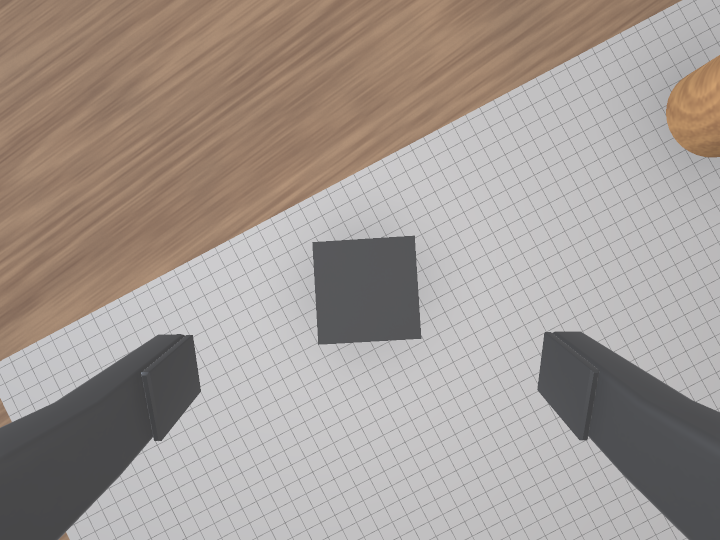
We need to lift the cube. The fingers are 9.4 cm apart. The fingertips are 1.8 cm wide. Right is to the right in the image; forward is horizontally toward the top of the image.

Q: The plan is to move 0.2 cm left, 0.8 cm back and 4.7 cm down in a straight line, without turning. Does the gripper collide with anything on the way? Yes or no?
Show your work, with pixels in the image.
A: Path of the gripper's tip: [367, 362] to [361, 351]
Height above the table: 9.0 cm to 4.3 cm
Nothing is in the way.
Answer: No
